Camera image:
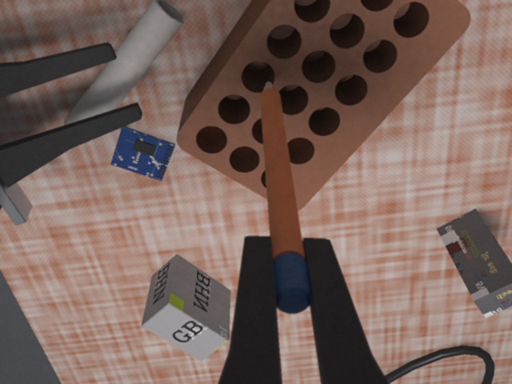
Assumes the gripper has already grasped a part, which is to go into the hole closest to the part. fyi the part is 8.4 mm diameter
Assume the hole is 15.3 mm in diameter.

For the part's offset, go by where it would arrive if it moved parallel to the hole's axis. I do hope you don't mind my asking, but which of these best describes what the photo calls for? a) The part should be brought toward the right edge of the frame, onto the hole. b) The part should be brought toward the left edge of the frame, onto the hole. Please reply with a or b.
b

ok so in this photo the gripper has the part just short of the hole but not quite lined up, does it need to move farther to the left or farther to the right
farther to the left

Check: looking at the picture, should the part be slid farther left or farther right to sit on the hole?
Farther left
